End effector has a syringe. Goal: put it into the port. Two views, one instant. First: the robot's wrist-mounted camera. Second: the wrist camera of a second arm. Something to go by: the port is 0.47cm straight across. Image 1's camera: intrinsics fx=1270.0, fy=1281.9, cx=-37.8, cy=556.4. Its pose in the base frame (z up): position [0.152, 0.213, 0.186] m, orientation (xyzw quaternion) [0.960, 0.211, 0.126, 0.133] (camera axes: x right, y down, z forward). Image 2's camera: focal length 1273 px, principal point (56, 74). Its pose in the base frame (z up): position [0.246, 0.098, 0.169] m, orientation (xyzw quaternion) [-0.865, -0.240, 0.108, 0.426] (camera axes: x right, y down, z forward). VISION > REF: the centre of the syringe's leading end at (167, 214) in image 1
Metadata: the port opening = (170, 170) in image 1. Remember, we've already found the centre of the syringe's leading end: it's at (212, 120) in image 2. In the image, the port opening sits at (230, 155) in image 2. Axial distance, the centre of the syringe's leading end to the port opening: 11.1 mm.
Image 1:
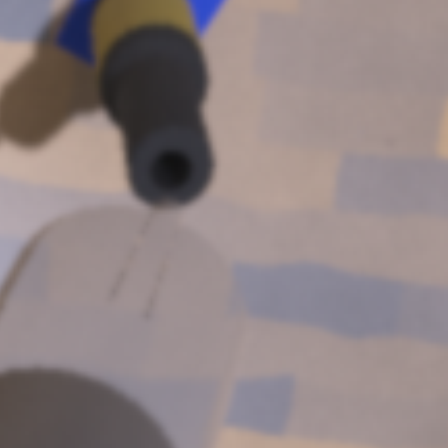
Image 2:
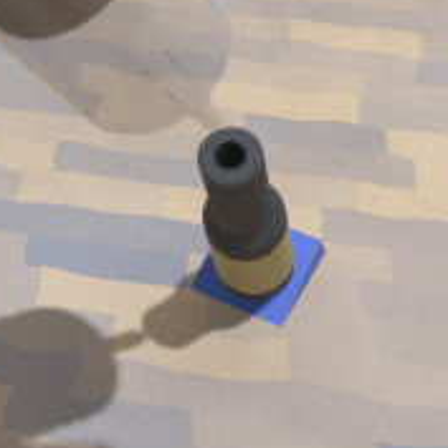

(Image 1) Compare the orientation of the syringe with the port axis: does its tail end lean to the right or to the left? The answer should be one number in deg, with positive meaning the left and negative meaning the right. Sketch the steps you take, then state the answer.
Tip at (167, 214)
30 mm back along its center line: (102, 369)
If it were straight, that would be at (198, 378)
The difference has a component of 92.1 px to the left
At about 11.61 px/mm, that's 92.1 / 11.61 = 7.9 mm
Its tail end leans asin(7.9 / 30) = 15° that way, so its tip points to the right
Final answer: +15
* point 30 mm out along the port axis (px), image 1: (199, 314)
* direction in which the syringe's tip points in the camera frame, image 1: [0.31, -0.64, 0.71]
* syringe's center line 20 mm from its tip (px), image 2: (152, 58)
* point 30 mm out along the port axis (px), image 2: (207, 57)
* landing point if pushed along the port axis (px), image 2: (220, 153)
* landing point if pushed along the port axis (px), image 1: (159, 166)

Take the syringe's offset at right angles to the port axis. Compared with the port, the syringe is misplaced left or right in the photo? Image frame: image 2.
Left
